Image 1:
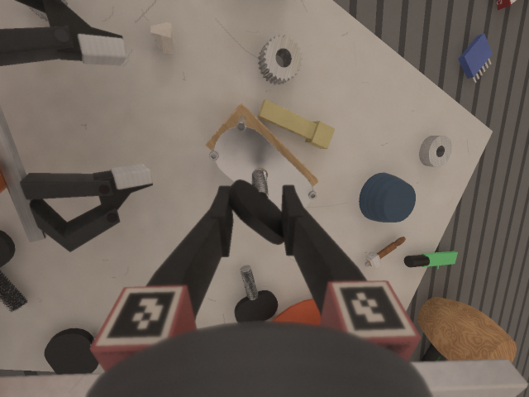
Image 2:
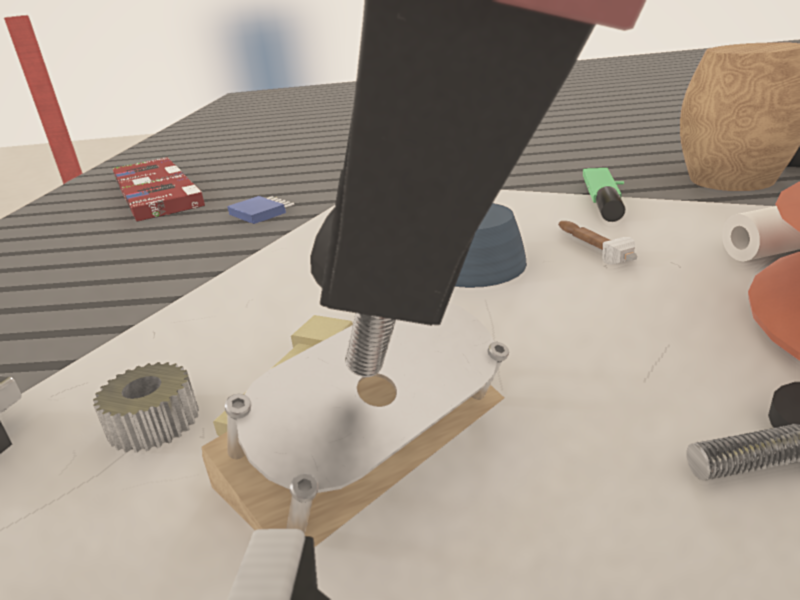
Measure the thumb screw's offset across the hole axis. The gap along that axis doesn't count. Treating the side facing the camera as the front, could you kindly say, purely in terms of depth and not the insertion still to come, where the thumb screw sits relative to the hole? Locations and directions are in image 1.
In front of it
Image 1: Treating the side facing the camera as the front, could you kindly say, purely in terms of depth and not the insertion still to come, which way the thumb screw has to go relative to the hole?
Toward the back
